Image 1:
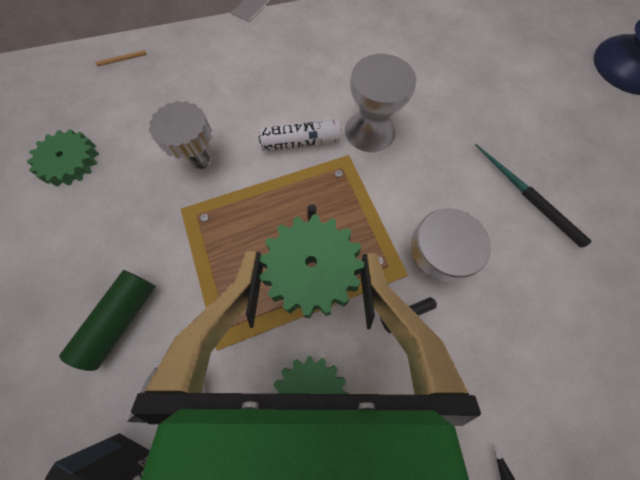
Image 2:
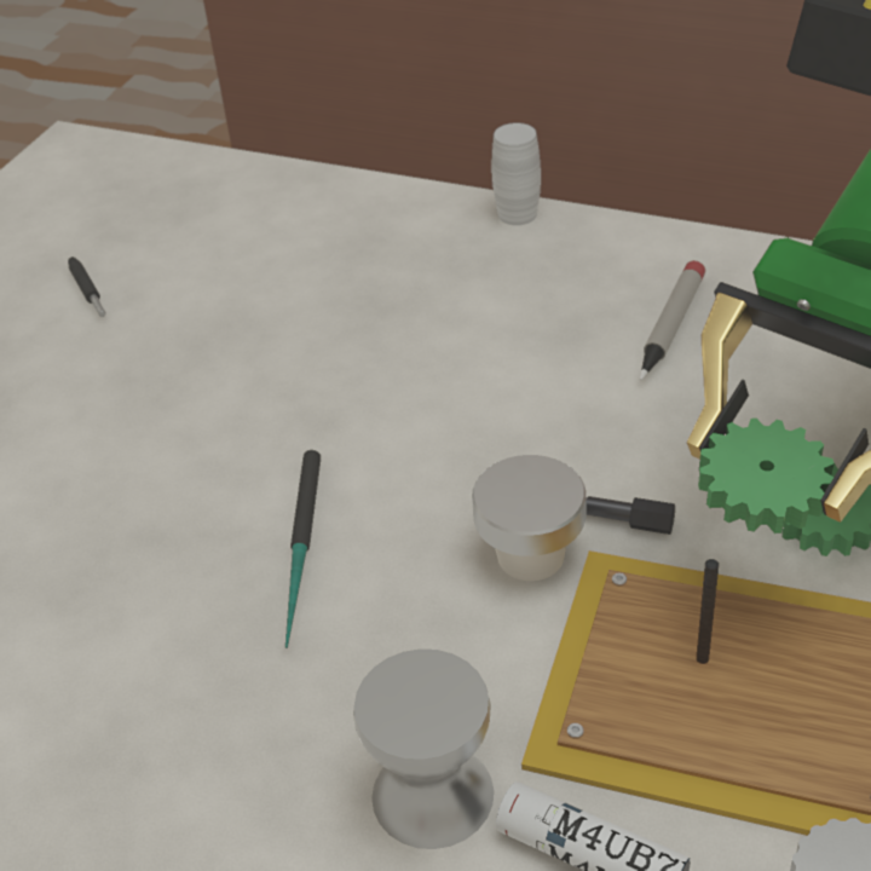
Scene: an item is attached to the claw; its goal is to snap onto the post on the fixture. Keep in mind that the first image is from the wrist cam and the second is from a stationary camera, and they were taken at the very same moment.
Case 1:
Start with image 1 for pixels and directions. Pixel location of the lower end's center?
(312, 267)

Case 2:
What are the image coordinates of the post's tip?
(311, 207)

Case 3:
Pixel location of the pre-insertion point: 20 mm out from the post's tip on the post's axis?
(311, 190)

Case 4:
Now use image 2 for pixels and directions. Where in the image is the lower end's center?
(763, 482)

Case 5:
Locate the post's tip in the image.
(712, 562)

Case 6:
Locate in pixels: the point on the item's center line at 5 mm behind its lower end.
(765, 473)

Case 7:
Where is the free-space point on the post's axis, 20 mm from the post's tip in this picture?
(716, 523)

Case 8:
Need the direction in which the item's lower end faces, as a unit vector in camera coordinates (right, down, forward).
[0.07, 0.68, 0.73]

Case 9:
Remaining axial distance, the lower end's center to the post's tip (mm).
10 mm

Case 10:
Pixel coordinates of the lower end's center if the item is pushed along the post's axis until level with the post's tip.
(761, 501)

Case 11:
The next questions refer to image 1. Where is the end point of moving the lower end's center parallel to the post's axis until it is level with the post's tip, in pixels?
(312, 272)

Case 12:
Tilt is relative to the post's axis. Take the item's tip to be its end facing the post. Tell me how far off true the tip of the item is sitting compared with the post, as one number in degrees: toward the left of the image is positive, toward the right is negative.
-3°

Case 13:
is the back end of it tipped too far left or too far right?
left

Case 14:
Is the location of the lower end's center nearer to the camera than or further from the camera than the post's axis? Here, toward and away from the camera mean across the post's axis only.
nearer

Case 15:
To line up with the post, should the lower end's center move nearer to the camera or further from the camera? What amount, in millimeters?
further, 37 mm

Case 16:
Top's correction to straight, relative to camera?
4° toward the camera.

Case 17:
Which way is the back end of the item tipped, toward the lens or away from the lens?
Away from the lens
